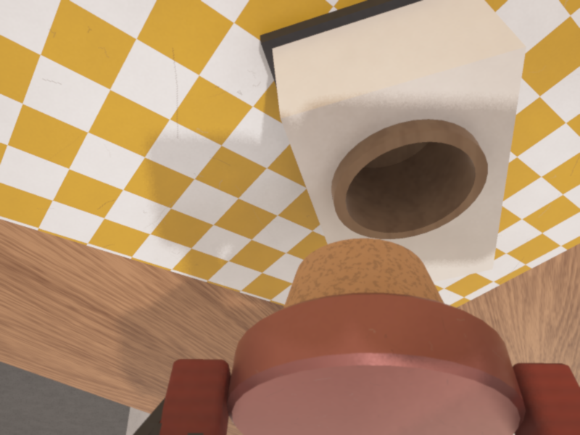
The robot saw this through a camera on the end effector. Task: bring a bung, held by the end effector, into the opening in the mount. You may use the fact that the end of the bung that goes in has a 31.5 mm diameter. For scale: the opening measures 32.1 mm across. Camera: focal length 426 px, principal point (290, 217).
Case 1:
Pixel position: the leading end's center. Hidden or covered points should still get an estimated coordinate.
(359, 281)

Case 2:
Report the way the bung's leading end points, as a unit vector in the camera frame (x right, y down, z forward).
[0.06, -0.71, 0.70]

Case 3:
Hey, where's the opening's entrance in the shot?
(409, 192)

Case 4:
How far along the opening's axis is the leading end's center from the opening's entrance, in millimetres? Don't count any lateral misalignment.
27.0 mm

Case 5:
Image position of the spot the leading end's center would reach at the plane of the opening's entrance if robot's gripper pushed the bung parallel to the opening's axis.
(338, 184)

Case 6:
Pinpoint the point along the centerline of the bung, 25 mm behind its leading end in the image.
(368, 411)

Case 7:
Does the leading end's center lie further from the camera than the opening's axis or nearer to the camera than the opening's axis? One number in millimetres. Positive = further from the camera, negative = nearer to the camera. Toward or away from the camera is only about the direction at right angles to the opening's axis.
-10.2

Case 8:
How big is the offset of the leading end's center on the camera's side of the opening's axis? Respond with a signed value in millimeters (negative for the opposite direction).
10.2

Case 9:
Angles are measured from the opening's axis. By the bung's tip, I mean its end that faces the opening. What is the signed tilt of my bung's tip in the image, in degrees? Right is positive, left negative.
7°

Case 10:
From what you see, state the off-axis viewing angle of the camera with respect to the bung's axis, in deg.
54°

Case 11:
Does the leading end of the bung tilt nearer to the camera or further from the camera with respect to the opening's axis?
Further

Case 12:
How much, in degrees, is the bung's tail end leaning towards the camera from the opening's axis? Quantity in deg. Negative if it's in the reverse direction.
7

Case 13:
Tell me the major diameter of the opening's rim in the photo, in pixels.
134 px

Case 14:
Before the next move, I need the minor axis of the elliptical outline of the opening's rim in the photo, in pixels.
84 px
